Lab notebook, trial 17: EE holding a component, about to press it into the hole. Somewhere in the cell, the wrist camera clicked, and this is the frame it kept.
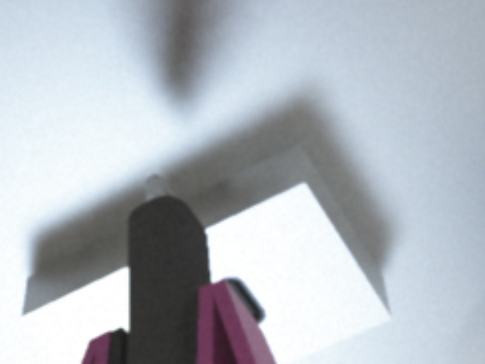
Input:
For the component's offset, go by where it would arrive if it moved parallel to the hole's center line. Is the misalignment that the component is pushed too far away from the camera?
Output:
No
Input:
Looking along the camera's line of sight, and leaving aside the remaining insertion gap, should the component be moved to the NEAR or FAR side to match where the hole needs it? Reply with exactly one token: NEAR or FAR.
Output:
FAR
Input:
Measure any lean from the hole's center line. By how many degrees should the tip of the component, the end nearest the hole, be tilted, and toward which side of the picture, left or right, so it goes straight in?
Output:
2° to the right
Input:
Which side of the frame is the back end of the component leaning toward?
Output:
Right
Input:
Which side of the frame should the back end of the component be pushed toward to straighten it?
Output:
Left
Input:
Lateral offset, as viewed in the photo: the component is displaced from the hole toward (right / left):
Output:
Left
